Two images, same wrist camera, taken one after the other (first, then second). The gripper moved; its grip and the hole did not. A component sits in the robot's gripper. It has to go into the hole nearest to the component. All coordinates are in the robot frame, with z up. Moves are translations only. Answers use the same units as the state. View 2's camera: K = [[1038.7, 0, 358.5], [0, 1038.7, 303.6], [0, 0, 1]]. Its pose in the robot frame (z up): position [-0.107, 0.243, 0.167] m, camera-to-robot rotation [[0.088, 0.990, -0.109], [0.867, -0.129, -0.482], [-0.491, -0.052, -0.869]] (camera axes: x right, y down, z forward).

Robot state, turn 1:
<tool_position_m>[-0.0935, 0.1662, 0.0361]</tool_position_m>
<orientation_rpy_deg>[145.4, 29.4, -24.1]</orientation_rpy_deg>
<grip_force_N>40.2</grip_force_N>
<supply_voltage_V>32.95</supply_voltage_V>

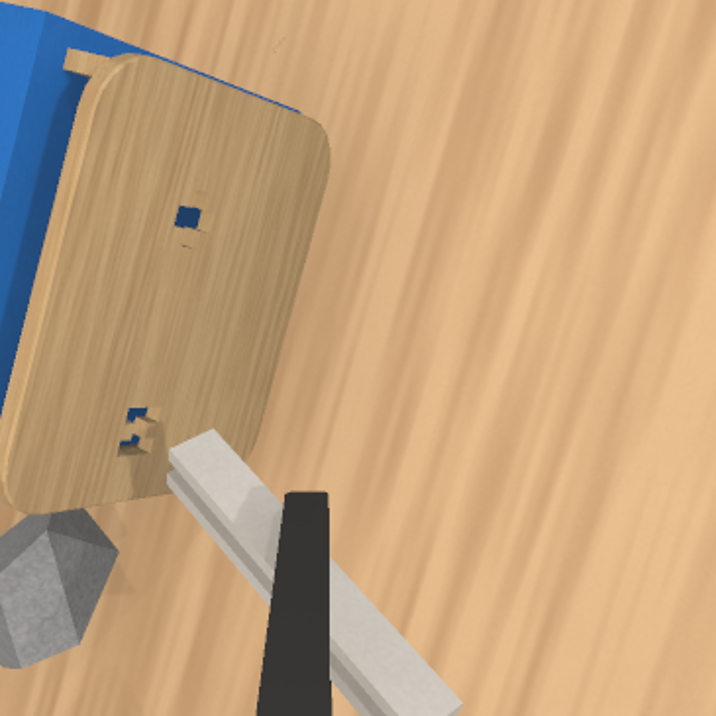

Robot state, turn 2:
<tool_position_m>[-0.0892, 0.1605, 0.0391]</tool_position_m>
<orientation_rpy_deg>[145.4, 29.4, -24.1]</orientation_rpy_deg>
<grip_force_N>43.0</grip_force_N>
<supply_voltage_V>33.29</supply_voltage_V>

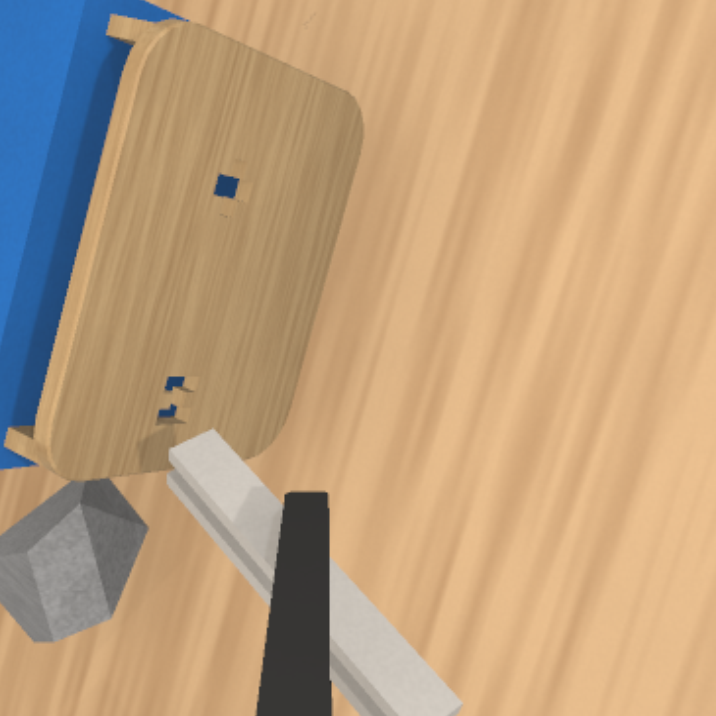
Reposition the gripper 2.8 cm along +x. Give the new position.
[-0.0612, 0.1605, 0.0391]
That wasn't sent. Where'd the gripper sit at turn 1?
[-0.0935, 0.1662, 0.0361]
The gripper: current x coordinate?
-0.0892
